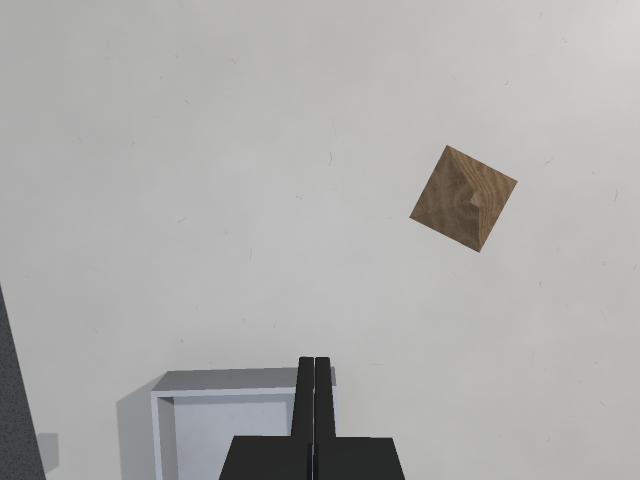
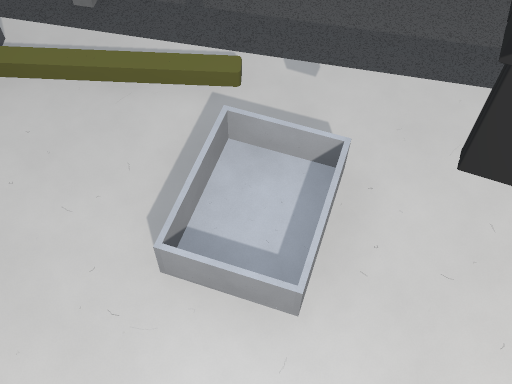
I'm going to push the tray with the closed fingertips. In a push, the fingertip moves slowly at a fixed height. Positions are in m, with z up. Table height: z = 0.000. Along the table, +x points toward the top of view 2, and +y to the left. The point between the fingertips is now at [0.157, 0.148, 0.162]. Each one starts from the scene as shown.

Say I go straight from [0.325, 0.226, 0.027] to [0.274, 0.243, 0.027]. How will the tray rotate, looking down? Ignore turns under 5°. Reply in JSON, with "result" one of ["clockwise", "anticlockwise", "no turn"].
{"result": "anticlockwise"}

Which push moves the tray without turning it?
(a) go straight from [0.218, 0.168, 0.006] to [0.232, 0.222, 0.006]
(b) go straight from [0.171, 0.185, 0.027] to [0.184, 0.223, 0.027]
(a)

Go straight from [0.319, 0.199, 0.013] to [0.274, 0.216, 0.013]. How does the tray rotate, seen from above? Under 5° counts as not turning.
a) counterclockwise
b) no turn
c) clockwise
b

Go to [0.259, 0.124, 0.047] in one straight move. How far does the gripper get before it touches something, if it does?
All the way

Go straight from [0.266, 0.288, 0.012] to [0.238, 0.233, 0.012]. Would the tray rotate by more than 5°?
No.

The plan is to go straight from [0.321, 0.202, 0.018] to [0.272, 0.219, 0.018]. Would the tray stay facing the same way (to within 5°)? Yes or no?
Yes

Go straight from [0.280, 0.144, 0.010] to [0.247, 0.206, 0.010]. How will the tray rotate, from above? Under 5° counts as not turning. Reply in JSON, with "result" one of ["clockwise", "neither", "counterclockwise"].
{"result": "counterclockwise"}

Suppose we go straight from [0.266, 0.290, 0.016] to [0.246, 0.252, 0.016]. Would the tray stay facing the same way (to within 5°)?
Yes.
